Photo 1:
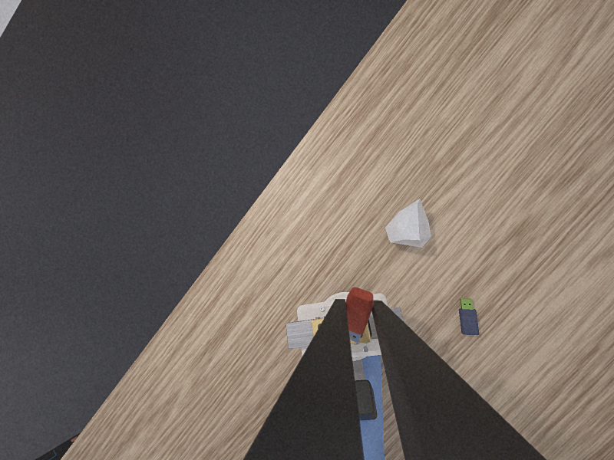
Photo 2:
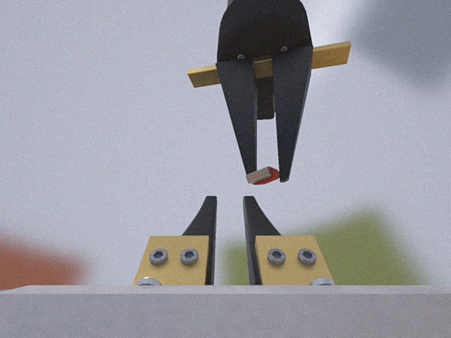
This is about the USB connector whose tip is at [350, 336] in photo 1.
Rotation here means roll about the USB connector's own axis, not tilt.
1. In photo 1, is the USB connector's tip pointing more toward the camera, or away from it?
away
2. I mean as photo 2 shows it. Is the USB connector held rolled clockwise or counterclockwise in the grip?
counterclockwise
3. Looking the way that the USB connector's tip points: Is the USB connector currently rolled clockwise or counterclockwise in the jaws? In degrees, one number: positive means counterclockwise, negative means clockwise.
-18
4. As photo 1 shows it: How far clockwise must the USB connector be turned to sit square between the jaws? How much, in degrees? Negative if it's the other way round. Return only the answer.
-18
